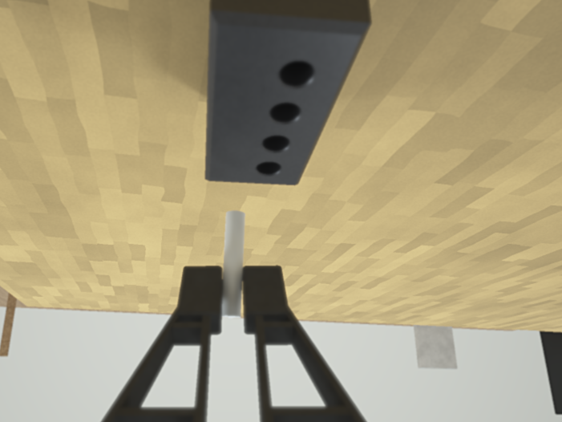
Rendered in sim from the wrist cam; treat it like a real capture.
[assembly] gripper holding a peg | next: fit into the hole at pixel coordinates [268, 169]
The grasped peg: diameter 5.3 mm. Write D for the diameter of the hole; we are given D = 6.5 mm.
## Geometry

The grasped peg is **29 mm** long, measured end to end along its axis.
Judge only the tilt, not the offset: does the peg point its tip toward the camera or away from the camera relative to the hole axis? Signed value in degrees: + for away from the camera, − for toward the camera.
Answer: -7
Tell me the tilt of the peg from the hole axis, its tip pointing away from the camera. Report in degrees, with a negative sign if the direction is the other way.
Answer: -7
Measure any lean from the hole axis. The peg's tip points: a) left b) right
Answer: b
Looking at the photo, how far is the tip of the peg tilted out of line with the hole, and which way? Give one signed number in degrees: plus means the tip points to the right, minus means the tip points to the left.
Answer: 2°
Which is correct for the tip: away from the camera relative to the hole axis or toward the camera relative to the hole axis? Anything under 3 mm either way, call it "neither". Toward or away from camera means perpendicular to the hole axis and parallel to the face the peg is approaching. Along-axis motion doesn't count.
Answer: Away
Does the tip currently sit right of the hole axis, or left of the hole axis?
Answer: Left
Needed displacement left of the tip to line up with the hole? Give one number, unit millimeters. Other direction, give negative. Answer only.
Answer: -8.9
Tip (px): (235, 213)
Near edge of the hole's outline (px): (268, 162)
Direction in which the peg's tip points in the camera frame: [0.05, -0.99, 0.15]
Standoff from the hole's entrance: 9.9 mm
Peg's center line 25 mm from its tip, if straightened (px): (234, 301)
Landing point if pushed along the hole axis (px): (235, 182)
